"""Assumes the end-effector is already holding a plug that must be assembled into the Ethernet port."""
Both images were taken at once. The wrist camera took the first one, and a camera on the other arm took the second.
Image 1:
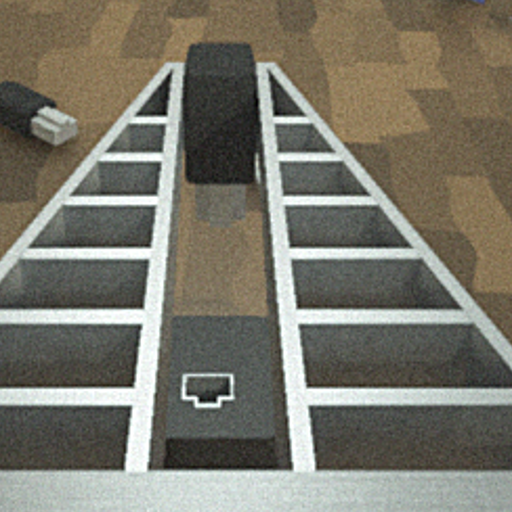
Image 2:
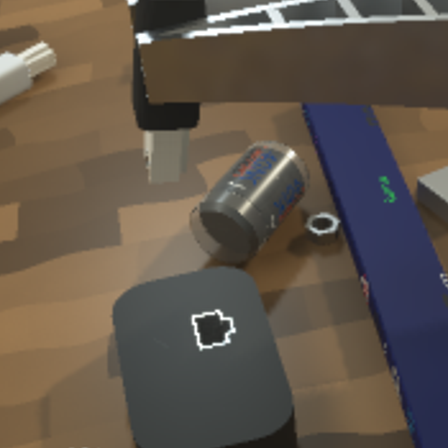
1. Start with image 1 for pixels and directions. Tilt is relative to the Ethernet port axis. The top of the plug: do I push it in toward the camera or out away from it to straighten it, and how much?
Out away from the camera, 10.7 degrees

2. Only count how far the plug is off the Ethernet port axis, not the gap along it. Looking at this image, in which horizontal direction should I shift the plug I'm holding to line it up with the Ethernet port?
To the left.

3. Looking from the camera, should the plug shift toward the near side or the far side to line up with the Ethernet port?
Near side

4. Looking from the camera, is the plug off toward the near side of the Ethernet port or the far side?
Far side

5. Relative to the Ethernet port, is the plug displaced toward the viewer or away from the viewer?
Away from the viewer
